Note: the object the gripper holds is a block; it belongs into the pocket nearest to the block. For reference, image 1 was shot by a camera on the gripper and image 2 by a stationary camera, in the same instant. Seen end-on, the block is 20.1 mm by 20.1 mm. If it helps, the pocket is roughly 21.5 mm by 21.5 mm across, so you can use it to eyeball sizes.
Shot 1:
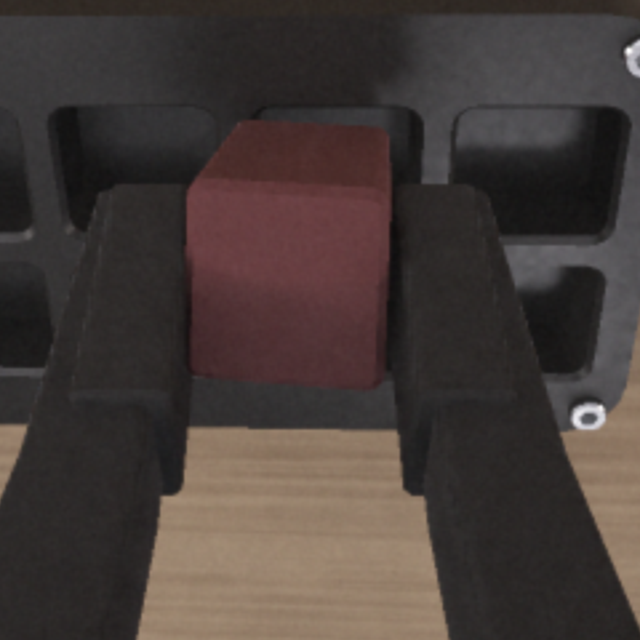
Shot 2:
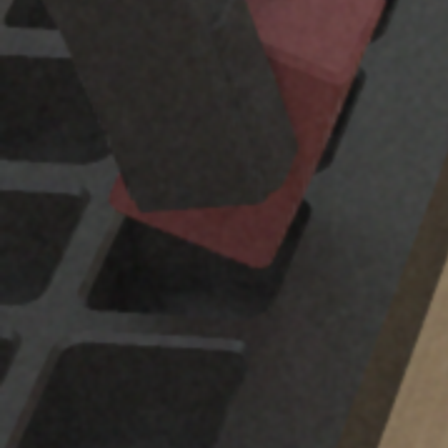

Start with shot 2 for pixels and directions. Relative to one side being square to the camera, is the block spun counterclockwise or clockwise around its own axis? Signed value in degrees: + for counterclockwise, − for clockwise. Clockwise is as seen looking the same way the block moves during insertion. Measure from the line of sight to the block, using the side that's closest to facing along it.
-3
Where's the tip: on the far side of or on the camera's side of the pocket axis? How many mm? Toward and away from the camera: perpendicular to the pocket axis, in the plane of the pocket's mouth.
Far side, 2.8 mm
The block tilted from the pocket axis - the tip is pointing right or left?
Left
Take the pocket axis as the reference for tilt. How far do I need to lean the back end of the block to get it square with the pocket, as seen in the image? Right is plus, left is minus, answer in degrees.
-23°
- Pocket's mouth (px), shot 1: [335, 177]
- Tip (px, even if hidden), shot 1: [309, 198]
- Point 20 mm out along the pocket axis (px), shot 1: [337, 287]
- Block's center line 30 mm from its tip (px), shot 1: [284, 286]
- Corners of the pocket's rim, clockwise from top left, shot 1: [253, 111], [418, 111], [412, 239], [259, 238]
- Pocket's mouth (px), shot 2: [195, 252]
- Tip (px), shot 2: [208, 196]
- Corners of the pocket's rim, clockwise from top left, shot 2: [132, 191], [308, 200], [261, 315], [79, 304]
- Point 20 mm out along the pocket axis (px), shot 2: [175, 116]
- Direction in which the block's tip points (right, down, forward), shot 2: [-0.41, 0.79, 0.46]
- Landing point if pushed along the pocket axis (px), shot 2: [213, 234]
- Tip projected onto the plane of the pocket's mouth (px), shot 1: [310, 170]
